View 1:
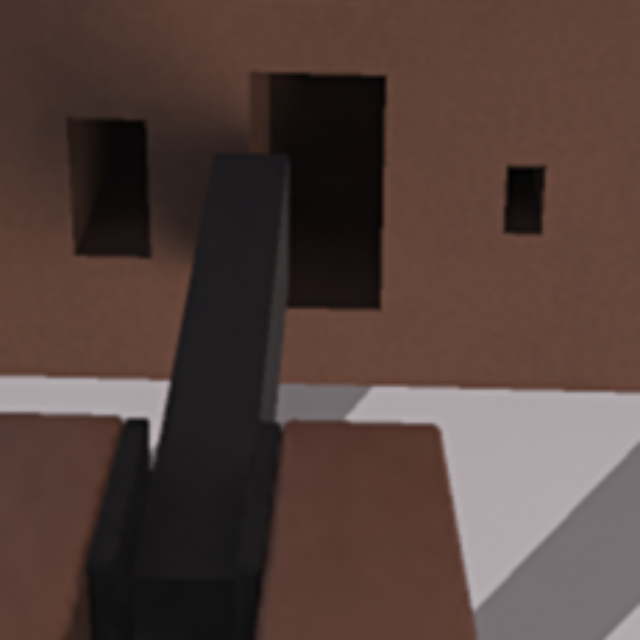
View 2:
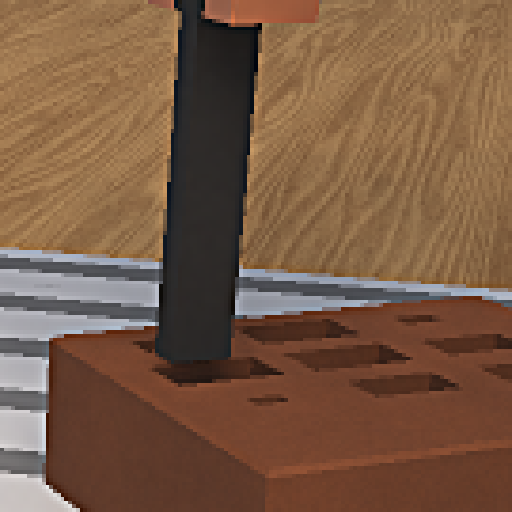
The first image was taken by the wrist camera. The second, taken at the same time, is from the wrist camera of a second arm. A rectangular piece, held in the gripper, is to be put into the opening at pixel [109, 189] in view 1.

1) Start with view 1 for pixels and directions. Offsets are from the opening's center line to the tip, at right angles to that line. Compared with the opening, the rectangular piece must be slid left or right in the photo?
Left
